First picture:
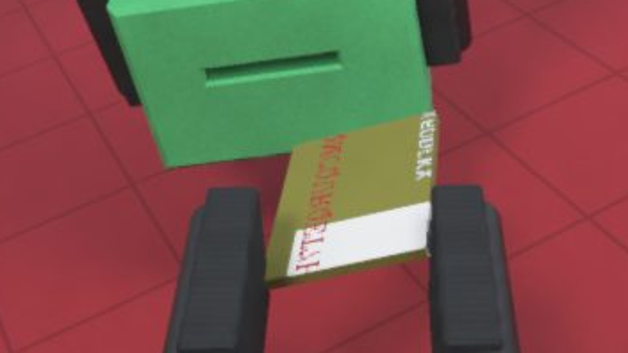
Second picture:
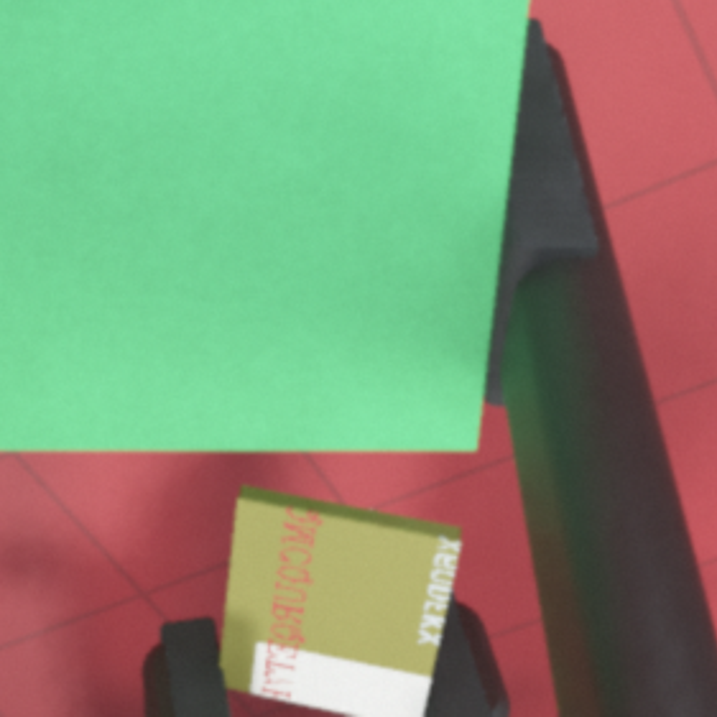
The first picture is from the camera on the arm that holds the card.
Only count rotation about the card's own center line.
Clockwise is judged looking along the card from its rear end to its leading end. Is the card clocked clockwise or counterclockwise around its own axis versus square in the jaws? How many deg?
Counterclockwise, 19°
